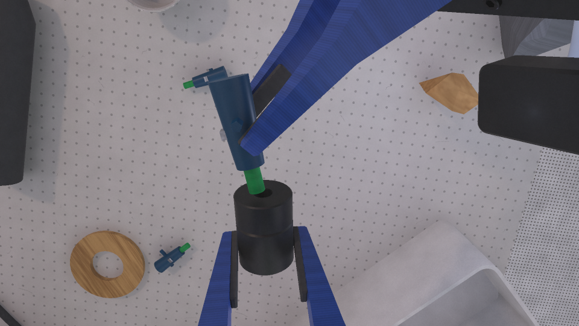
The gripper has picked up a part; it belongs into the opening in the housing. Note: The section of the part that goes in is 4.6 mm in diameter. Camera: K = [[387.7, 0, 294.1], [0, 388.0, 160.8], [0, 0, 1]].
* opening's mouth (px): (262, 192)
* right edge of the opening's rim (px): (271, 192)
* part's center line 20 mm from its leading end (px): (239, 122)
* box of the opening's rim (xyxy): [254, 188, 271, 197]
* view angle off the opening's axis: 61°
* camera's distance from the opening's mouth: 11.4 cm
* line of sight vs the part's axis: 70°
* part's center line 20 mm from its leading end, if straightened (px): (253, 123)
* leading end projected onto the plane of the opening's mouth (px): (257, 198)
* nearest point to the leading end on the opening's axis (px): (262, 185)

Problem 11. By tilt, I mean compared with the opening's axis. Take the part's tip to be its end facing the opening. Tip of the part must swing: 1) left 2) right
1

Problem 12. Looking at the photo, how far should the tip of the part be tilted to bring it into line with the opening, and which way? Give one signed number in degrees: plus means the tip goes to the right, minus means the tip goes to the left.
-10°

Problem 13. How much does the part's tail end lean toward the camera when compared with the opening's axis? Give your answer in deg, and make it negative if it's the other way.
-8

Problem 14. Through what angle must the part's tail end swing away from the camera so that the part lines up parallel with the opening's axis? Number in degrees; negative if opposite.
-8

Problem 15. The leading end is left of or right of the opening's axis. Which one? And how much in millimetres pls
1.6 mm left

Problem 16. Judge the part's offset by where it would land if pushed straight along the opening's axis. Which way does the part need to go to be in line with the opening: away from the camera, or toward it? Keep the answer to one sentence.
It needs to go away from the camera.

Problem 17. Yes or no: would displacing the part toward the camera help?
No
